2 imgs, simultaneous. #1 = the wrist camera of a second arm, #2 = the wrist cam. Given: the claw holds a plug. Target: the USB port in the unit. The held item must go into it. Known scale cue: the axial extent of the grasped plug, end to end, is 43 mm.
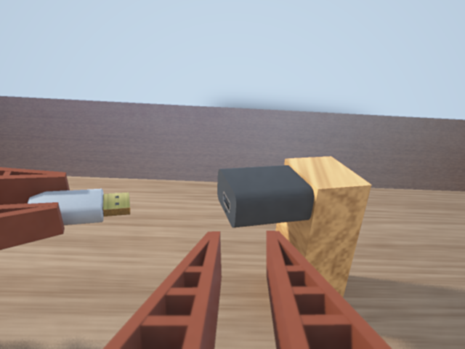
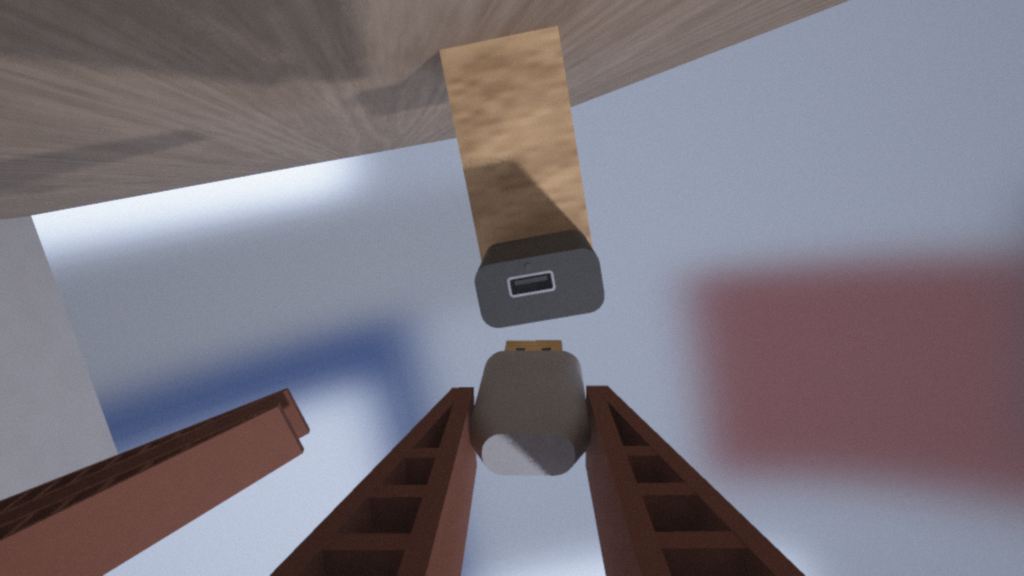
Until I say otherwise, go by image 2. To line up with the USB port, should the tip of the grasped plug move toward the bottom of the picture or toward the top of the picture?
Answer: up

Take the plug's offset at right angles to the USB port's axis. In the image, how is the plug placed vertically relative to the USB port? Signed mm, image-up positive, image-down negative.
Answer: -4 mm

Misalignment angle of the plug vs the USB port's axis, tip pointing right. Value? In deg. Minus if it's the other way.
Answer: 1

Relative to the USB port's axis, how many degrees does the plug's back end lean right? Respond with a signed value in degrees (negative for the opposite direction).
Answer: -1

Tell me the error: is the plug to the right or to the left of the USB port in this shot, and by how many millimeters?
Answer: To the right, 1 millimeter

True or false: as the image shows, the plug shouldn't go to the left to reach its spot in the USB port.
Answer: False

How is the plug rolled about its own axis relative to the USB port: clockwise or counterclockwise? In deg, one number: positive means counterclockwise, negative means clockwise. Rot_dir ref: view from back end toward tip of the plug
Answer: -9

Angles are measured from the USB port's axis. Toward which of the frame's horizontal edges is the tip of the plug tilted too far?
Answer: Toward the top edge

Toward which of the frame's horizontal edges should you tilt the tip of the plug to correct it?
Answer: Toward the bottom edge
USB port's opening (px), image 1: (226, 201)
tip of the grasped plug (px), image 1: (129, 203)
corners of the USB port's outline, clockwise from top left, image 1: (223, 192), (229, 203), (229, 211), (223, 200)
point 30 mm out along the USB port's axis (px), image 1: (168, 206)
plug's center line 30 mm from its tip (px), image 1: (60, 207)
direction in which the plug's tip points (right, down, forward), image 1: [0.95, -0.04, 0.31]
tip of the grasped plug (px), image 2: (534, 349)
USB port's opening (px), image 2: (531, 284)
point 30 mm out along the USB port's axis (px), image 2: (531, 311)
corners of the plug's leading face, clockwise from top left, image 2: (505, 339), (562, 339), (562, 359), (506, 359)
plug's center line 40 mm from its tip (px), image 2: (528, 446)
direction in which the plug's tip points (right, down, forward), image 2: [0.06, -0.26, 0.96]
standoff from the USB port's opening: 4.8 cm
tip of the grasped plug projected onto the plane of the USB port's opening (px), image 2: (533, 296)
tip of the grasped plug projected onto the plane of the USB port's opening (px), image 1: (226, 195)

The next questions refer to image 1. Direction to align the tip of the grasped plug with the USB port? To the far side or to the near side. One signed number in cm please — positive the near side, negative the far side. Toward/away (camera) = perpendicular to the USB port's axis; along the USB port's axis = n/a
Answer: -0.2

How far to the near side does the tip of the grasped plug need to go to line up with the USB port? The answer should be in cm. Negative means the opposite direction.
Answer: -0.2
